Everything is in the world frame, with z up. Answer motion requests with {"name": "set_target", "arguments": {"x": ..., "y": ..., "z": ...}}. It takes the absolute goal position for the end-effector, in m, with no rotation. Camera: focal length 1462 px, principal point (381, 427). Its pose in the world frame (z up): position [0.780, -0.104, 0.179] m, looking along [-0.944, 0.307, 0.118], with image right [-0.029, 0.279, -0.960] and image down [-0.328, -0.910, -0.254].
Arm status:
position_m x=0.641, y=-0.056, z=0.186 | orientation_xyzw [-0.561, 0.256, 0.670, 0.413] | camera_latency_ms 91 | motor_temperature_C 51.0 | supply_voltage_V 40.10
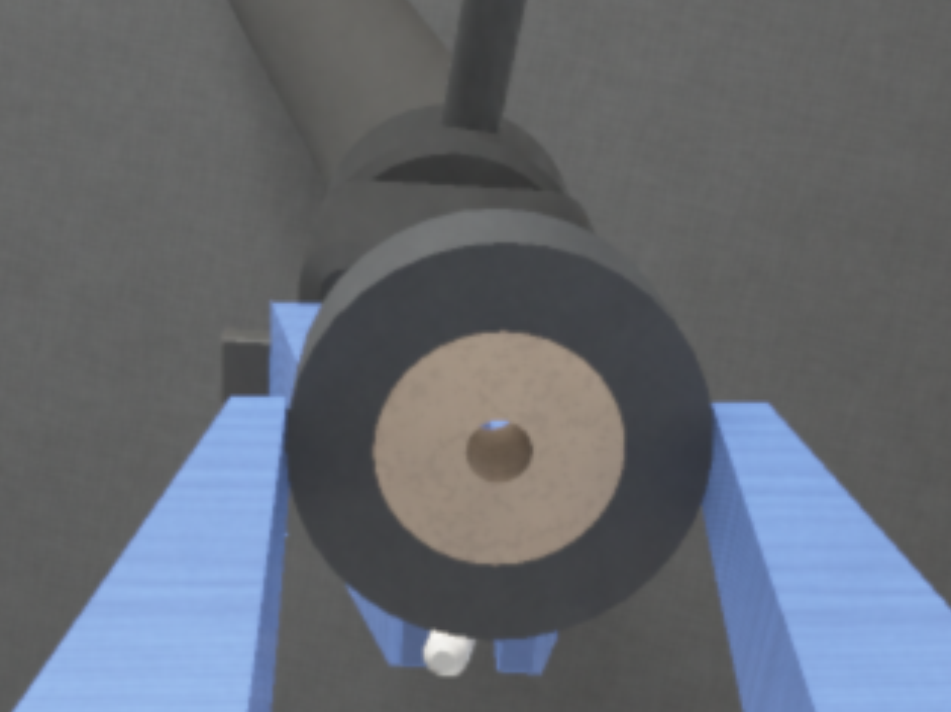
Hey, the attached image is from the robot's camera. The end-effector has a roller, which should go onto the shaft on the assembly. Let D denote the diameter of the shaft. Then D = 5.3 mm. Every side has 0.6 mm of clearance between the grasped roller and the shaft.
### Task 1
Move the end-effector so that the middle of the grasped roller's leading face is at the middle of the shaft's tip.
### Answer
{"name": "set_target", "arguments": {"x": 0.614, "y": -0.080, "z": 0.184}}
